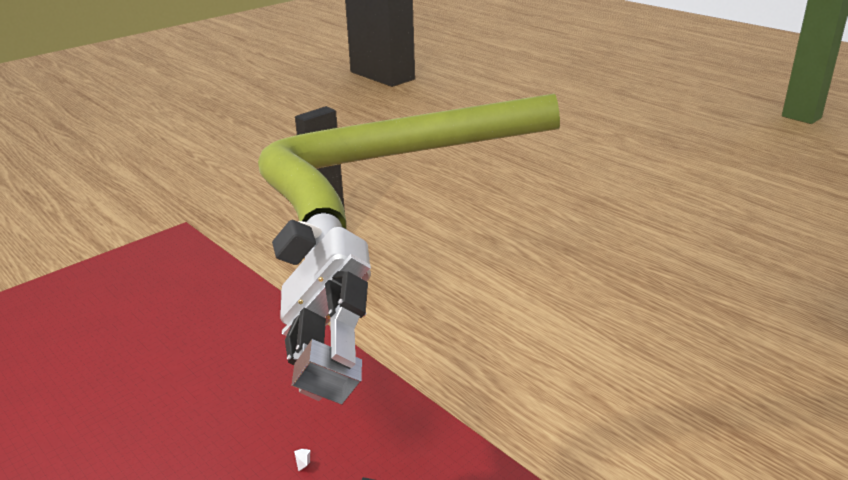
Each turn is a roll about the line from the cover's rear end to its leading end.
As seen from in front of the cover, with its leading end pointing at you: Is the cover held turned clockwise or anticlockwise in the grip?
anticlockwise
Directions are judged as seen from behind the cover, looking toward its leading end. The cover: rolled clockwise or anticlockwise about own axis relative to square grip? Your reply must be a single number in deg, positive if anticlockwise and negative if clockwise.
-8
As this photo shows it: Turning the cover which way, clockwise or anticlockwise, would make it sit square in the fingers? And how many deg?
8° clockwise
